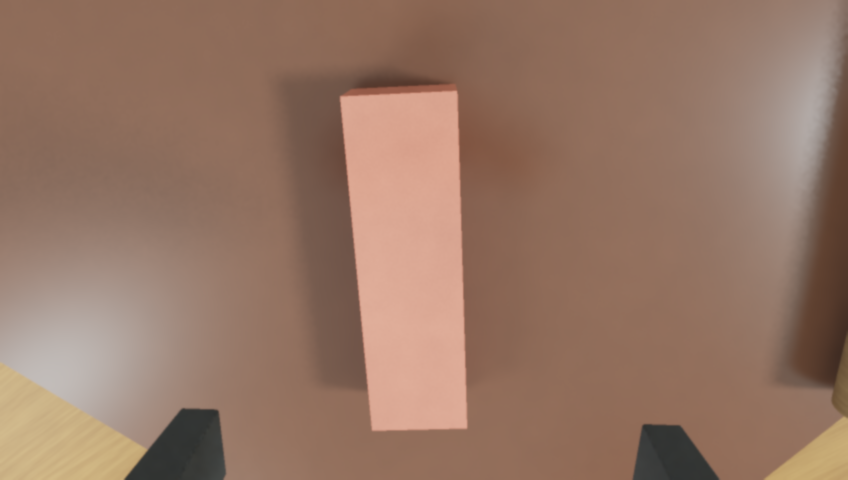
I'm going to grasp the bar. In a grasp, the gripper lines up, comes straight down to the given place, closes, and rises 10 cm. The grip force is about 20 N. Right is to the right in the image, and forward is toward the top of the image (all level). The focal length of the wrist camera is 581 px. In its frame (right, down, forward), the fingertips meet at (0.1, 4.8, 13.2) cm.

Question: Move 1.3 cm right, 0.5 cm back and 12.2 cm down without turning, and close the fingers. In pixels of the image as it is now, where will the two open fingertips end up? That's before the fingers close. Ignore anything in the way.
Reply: (354, 263) and (575, 270)

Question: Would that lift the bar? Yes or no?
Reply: Yes

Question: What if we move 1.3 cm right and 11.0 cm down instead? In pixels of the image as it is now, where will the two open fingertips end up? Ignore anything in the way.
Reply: (350, 262) and (583, 269)

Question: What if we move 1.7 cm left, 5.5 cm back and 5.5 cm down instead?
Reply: (249, 466) and (518, 476)

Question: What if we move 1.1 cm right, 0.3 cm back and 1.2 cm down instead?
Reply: (285, 421) and (664, 434)

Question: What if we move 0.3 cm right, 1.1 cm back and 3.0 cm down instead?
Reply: (274, 402) and (606, 413)

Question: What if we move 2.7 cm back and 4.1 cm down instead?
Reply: (279, 426) and (582, 437)
